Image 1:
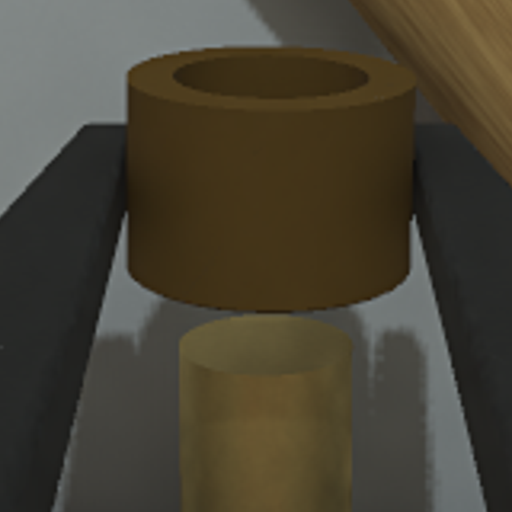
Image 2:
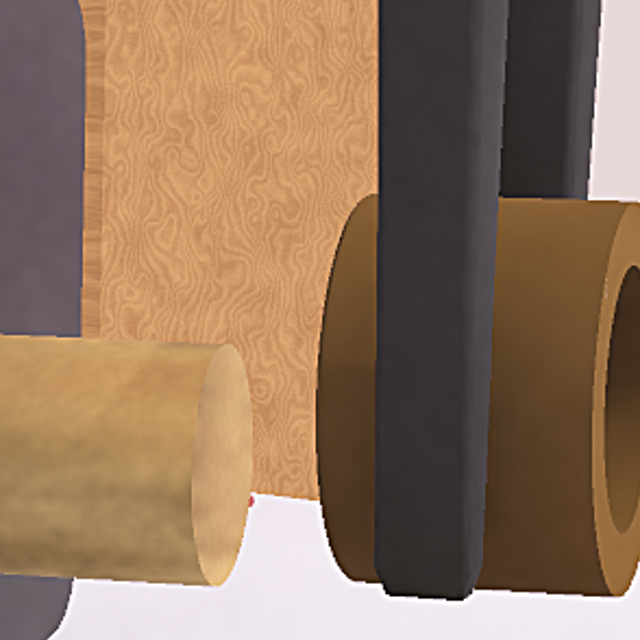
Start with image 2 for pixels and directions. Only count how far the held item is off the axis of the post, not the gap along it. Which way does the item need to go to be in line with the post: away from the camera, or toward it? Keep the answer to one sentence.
It needs to go away from the camera.
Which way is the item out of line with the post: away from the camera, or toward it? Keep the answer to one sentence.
It is out of line toward the camera.
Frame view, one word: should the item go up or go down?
down
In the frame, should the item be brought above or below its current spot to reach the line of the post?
Below
